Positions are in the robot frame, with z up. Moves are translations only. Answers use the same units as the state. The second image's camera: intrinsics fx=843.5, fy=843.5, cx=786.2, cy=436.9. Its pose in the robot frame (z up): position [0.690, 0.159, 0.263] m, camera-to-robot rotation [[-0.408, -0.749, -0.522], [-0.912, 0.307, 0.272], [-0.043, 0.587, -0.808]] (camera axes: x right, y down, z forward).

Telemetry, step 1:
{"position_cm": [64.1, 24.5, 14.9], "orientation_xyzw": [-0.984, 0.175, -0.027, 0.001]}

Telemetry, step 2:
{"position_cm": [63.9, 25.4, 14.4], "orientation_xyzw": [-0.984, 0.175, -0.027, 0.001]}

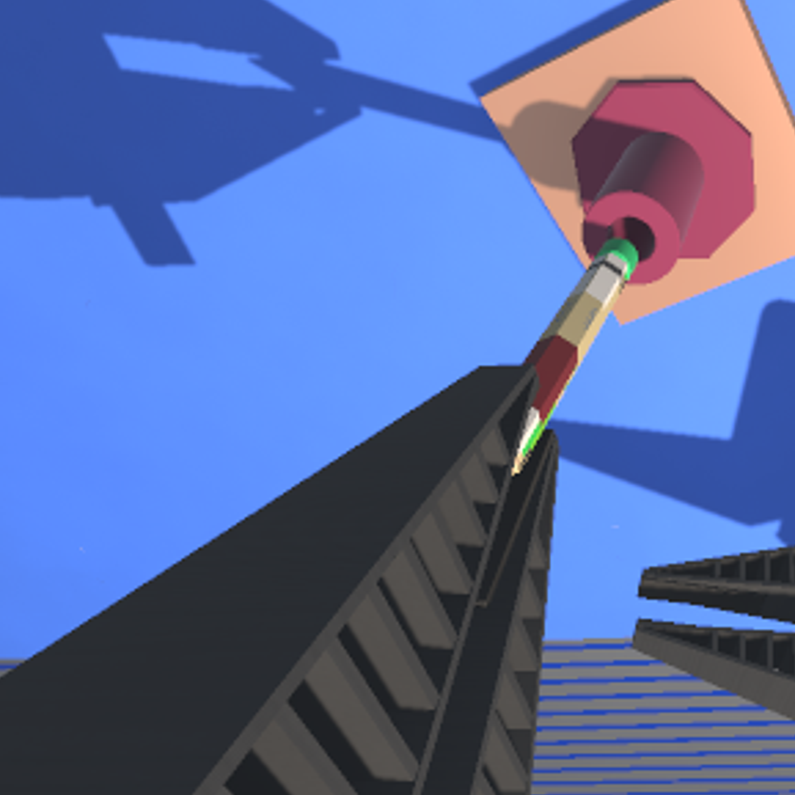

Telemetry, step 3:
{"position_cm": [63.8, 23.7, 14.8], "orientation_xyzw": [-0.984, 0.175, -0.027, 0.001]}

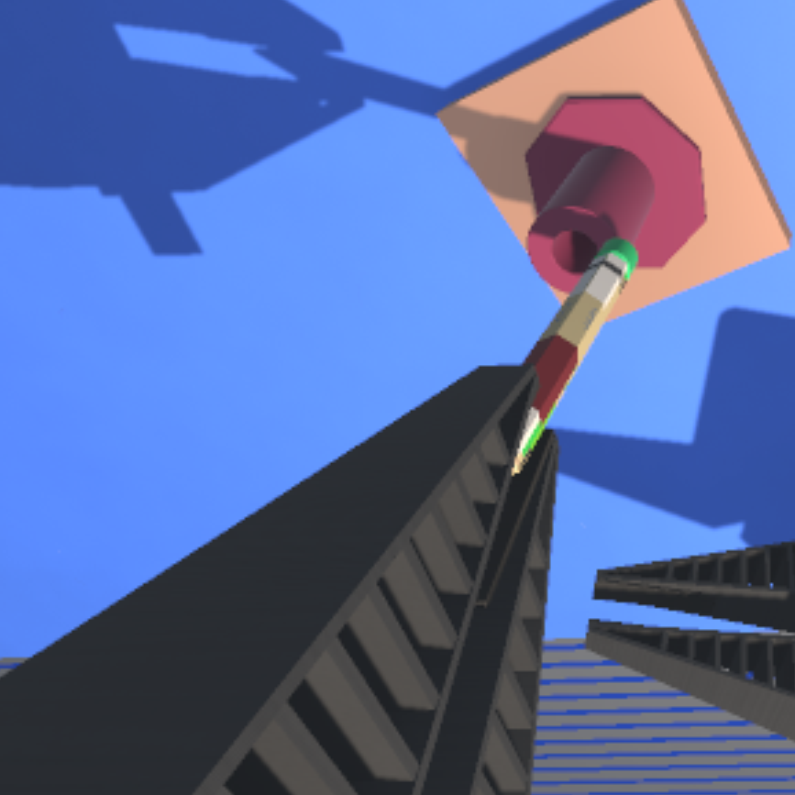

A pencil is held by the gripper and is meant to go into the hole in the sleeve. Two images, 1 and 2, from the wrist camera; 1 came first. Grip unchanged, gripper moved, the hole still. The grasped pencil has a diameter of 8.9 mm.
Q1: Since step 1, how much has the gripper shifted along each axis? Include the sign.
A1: [-0.3, -0.8, -0.1]
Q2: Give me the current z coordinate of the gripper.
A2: 14.8
